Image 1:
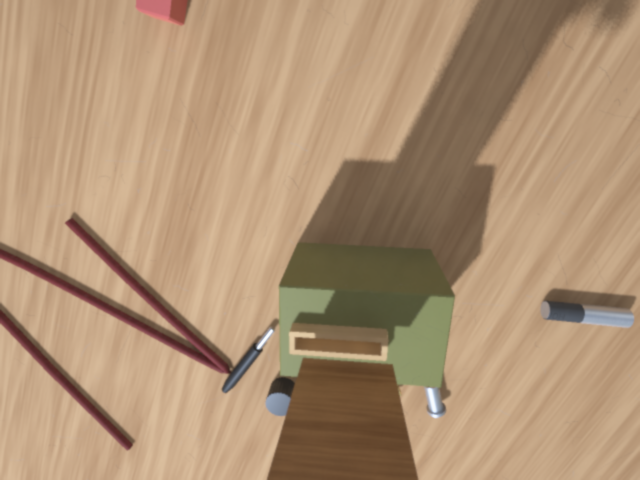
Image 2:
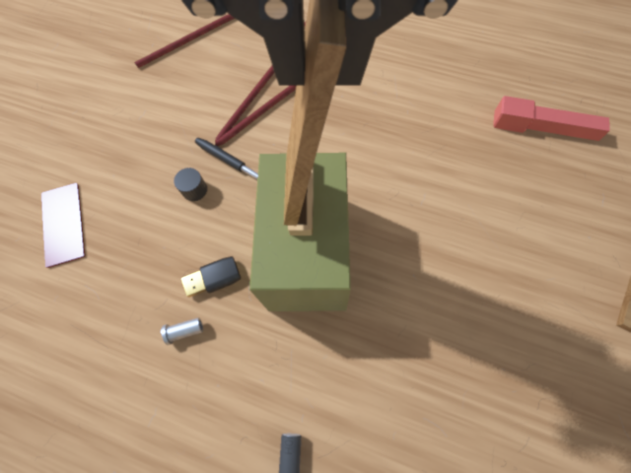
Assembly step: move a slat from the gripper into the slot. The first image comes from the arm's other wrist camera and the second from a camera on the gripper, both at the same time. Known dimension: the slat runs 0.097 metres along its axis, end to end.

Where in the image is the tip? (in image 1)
(347, 367)
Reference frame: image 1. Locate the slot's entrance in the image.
(337, 346)
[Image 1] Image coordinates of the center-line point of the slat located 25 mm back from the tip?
(345, 401)
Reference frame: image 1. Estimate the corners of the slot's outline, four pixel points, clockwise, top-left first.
(294, 336), (382, 342), (381, 355), (294, 349)
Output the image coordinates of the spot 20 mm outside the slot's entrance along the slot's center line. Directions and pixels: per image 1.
(335, 377)
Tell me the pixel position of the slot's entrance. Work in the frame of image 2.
(300, 190)
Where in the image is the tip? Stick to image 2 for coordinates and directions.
(291, 189)
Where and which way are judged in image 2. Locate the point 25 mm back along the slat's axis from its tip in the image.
(297, 160)
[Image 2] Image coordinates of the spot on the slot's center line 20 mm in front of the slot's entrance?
(297, 168)
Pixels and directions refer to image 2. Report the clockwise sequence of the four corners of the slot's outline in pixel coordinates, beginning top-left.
(295, 158), (307, 158), (306, 225), (293, 225)
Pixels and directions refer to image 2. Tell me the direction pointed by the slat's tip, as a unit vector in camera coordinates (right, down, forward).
[-0.16, 0.37, 0.91]
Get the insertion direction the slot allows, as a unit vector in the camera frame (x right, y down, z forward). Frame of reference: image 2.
[0.03, 0.37, 0.93]
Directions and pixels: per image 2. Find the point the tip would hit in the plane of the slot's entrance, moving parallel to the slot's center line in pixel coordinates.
(293, 198)
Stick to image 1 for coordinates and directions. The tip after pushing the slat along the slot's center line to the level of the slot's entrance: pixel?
(347, 354)
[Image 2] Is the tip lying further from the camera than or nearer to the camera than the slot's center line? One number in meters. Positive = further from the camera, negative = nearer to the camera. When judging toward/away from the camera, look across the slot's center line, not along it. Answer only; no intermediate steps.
-0.004
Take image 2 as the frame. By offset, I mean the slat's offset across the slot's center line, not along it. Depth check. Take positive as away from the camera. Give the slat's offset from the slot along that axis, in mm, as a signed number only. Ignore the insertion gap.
-4
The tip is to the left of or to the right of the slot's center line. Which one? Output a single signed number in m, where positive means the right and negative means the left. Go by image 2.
-0.004
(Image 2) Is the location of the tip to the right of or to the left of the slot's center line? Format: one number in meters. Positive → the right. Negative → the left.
-0.004
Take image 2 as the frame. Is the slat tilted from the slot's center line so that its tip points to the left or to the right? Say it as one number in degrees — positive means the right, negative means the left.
-11.0
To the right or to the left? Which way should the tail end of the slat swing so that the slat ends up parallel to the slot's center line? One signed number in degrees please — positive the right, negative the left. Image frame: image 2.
-11.0
